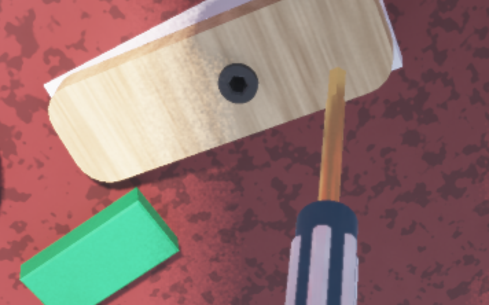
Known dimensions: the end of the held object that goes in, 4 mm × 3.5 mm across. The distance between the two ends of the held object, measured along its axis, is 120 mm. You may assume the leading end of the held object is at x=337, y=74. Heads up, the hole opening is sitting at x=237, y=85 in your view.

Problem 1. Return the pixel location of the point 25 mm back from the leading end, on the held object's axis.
x=332, y=149

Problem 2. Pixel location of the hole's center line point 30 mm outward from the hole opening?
x=219, y=155

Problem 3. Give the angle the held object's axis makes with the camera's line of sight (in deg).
34

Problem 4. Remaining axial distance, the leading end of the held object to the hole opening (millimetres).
5.0 mm

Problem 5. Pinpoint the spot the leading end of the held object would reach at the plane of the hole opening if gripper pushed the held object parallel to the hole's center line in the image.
x=338, y=63

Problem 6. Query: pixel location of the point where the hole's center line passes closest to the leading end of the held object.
x=234, y=95

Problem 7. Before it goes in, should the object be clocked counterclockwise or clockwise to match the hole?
counterclockwise

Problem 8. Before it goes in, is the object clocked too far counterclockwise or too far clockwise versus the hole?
clockwise

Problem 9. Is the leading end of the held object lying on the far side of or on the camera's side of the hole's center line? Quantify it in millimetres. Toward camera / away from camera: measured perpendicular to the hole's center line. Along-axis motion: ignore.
9.6 mm to the camera's side

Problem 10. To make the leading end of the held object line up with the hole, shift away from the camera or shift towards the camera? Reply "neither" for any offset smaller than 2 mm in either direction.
away

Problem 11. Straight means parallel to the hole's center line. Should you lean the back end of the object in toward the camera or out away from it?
toward

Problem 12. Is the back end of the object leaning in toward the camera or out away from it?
away

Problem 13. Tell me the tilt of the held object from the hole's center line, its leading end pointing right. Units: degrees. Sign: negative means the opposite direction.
-2
